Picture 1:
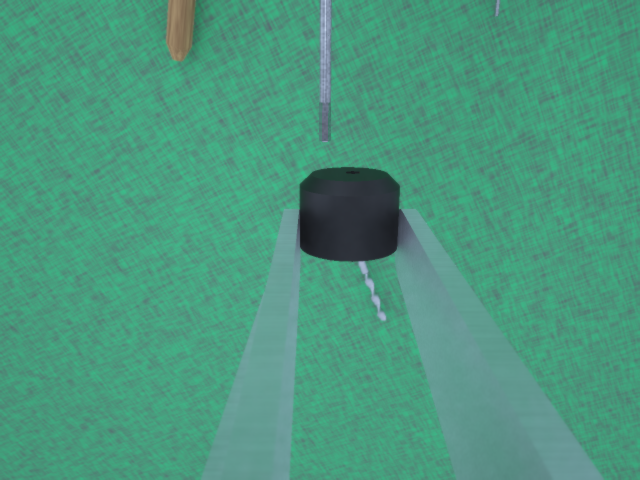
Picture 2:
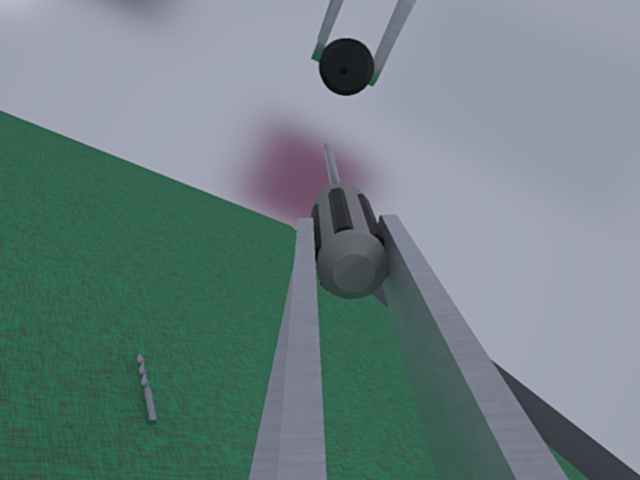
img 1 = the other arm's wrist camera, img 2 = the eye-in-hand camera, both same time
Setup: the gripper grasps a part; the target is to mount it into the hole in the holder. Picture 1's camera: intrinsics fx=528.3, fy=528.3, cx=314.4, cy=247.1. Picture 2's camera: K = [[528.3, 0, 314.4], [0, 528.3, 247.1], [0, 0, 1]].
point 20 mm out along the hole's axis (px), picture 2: x=347, y=74
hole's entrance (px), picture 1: x=352, y=172
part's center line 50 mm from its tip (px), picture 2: x=333, y=177
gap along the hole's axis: 3.1 mm
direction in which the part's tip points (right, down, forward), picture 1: [0.00, 0.95, 0.32]
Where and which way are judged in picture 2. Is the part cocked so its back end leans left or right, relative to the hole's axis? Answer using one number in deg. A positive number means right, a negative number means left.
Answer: 0
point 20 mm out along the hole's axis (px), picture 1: x=355, y=74
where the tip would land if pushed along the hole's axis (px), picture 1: x=324, y=153
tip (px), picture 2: x=327, y=146
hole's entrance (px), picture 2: x=343, y=70
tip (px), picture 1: x=325, y=141
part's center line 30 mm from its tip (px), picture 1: x=325, y=18
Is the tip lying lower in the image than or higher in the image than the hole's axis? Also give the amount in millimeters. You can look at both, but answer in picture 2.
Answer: lower, 28.5 mm
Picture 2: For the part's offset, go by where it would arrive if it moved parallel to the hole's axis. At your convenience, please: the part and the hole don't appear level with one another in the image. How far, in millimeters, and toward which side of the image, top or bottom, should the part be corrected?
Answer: Toward the top, 28.5 mm
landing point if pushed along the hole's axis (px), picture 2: x=326, y=144
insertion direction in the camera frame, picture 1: [0.00, 0.95, 0.32]
